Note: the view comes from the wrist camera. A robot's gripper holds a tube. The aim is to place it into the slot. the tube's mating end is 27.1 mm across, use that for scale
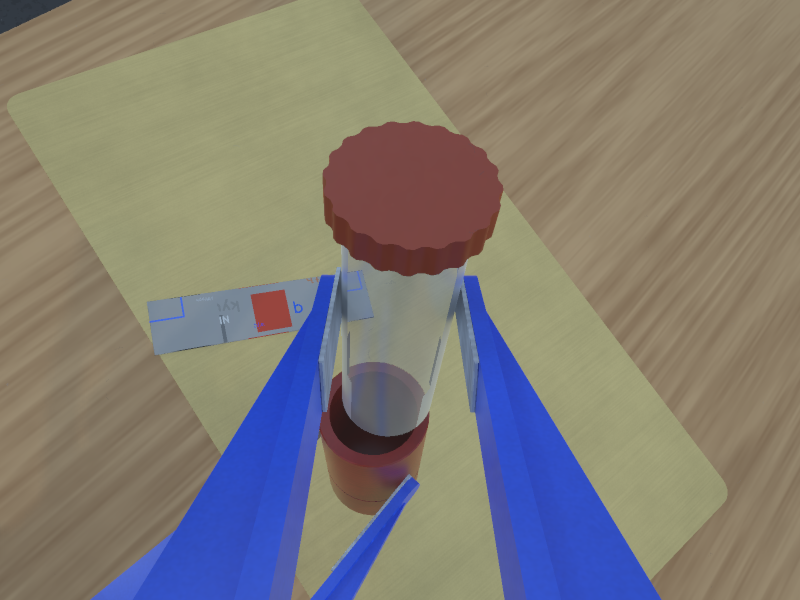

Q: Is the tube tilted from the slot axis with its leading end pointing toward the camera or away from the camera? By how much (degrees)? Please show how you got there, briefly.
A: If it were straight, the tube would be seen about 23° from end-on
It's seen about 27° from end-on
Its back end leans 27 - 23 = 4° away from the camera, so its leading end points toward the camera
=> Toward, 4 degrees

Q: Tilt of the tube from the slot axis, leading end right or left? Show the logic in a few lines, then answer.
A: Leading end at (386,395)
50 mm back along its center line: (398,300)
If it were straight, that would be at (391,311)
The difference has a component of 7.5 px right
At about 4.24 px/mm, that's 7.5 / 4.24 = 1.8 mm
Its back end leans asin(1.8 / 50) = 2° that way, so its leading end points left
=> Left

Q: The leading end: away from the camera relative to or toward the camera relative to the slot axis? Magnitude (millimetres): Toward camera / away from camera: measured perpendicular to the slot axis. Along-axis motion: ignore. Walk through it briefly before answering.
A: Leading end at (386,395), slot at (373,411)
Gap along the axis ≈ 8.9 mm
Pushed straight in, it lands at (386,406)
Its miss has a component of 5.3 px away from the camera
Scale that way ≈ 3.01 px/mm
Offset = 5.3 / 3.01 = 1.8 mm
=> Away, 1.8 mm
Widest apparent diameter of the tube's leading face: 80 px
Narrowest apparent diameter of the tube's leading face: 72 px
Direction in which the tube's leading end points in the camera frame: [-0.07, 0.57, 0.81]
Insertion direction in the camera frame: [-0.04, 0.52, 0.85]
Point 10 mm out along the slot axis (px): (373,399)
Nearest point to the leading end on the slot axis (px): (373,400)
